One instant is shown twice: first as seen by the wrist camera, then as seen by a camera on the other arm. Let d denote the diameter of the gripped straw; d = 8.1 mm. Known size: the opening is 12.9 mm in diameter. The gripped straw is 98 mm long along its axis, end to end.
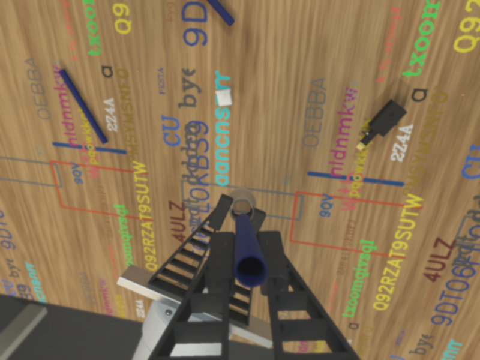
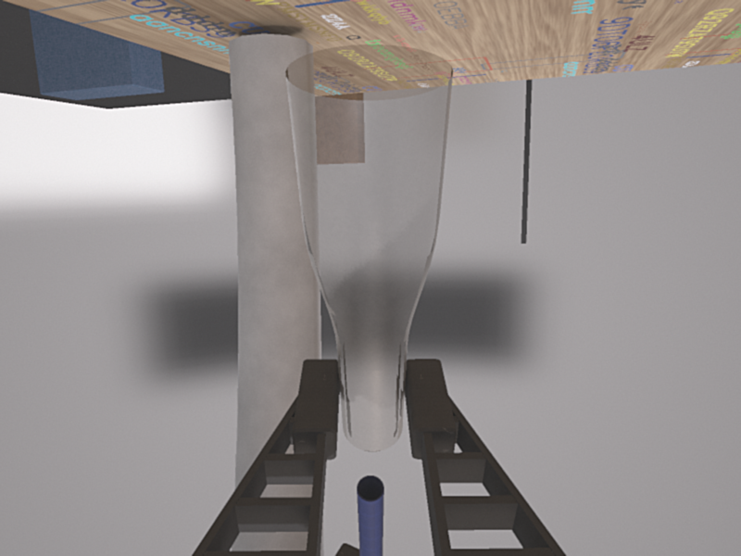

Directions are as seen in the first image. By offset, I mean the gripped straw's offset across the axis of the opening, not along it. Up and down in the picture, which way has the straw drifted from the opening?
Down
